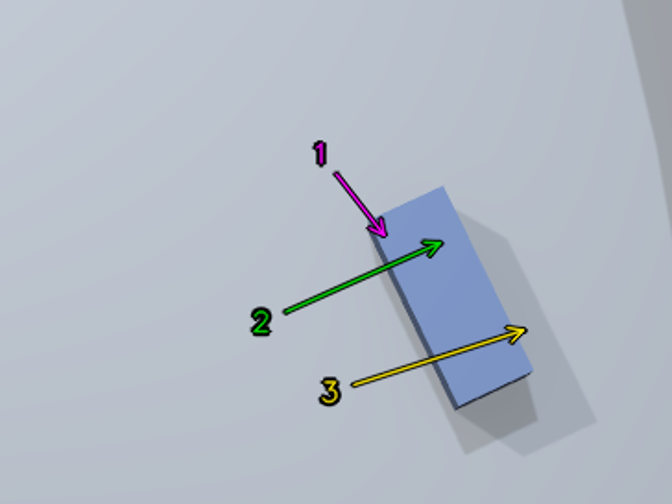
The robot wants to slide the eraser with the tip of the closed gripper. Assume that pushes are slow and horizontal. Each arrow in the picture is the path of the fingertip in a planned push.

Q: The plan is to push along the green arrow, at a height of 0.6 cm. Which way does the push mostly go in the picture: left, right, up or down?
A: right

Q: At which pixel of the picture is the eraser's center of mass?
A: (448, 299)

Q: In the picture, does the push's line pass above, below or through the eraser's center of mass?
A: Above it

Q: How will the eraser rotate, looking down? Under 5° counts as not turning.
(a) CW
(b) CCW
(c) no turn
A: a
